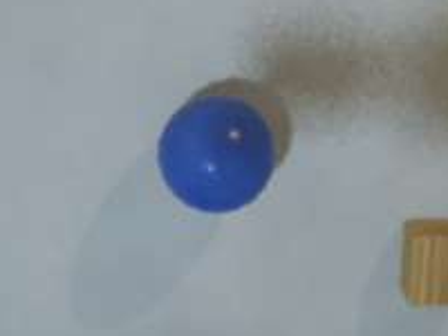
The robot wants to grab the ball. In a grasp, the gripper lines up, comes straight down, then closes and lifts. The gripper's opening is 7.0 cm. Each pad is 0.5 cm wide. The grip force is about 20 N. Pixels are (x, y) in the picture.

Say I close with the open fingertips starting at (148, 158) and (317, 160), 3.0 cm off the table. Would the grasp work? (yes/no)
yes
